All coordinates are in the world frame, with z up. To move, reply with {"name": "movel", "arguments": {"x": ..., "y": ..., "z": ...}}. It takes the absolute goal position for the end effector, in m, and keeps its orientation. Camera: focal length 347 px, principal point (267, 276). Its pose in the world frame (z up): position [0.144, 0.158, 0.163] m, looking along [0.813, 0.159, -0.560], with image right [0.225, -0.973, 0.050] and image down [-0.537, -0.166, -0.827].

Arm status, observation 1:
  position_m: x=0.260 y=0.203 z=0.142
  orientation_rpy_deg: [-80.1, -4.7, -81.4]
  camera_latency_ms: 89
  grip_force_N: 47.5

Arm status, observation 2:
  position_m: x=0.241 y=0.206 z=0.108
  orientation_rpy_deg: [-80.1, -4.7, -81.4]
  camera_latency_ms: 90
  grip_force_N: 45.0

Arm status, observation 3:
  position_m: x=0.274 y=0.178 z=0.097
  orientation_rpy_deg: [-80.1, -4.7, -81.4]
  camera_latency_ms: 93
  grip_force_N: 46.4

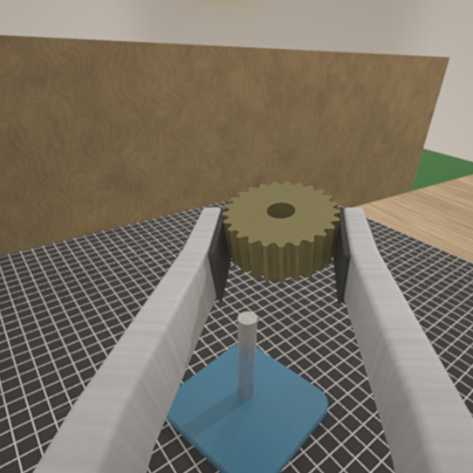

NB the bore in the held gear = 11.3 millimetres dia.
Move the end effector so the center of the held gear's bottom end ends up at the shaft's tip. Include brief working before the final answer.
Now at x=0.274 y=0.178 z=0.097
Move by x=-0.011 y=0.011 z=-0.034
x: 0.274 - 0.011 = 0.263
y: 0.178 + 0.011 = 0.189
z: 0.097 - 0.034 = 0.063
So: {"name": "movel", "arguments": {"x": 0.263, "y": 0.189, "z": 0.063}}

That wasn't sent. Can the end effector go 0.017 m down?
{"name": "movel", "arguments": {"x": 0.274, "y": 0.178, "z": 0.080}}

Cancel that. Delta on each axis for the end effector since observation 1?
x=0.014 y=-0.025 z=-0.045

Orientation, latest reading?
[-80.1, -4.7, -81.4]

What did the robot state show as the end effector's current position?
x=0.274 y=0.178 z=0.097
